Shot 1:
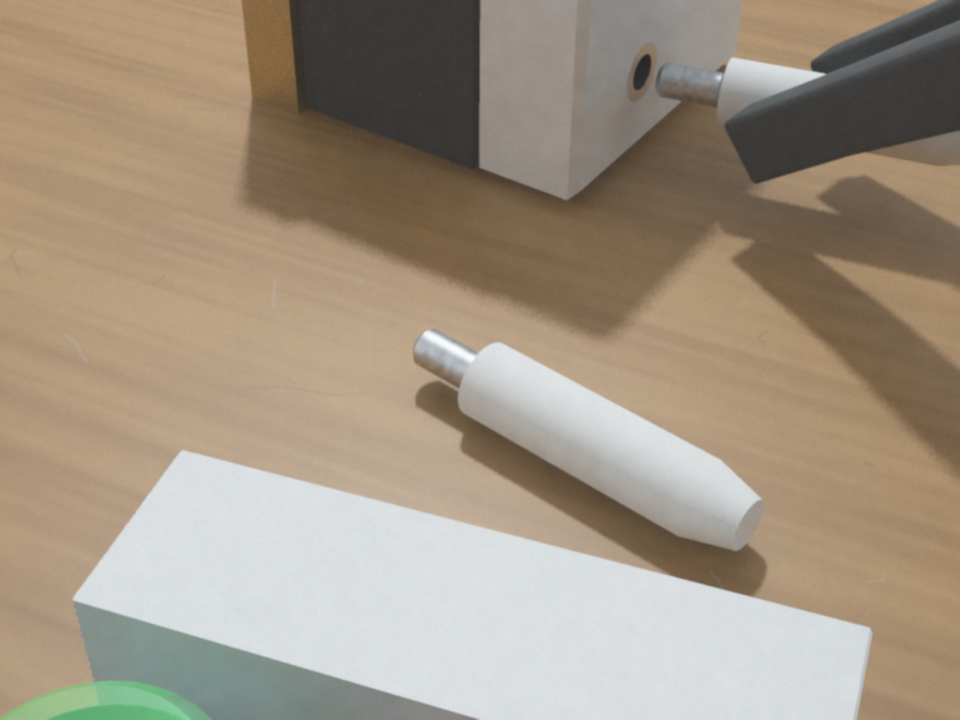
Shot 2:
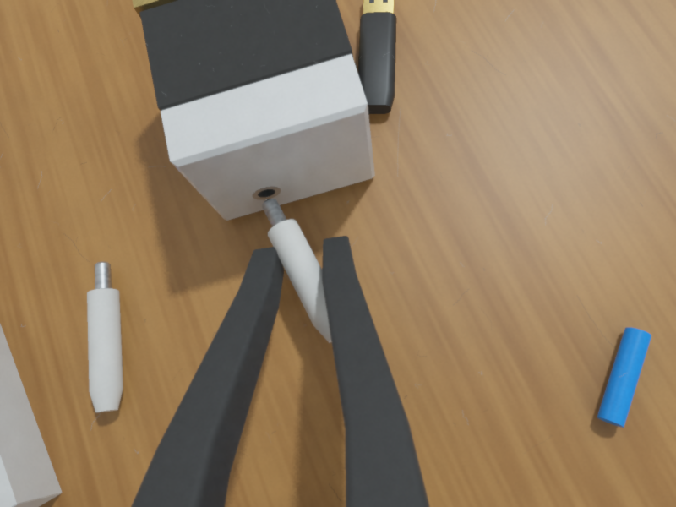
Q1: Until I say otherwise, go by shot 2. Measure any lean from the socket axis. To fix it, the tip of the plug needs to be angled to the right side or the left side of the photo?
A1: It needs to be angled to the right side.
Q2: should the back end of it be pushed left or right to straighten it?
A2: left
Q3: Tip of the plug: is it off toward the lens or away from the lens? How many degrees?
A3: Away from the lens, 2°
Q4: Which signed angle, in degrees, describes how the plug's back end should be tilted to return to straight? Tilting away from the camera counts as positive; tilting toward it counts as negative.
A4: +2°
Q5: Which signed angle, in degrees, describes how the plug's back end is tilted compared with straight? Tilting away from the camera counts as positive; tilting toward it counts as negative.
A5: -2°
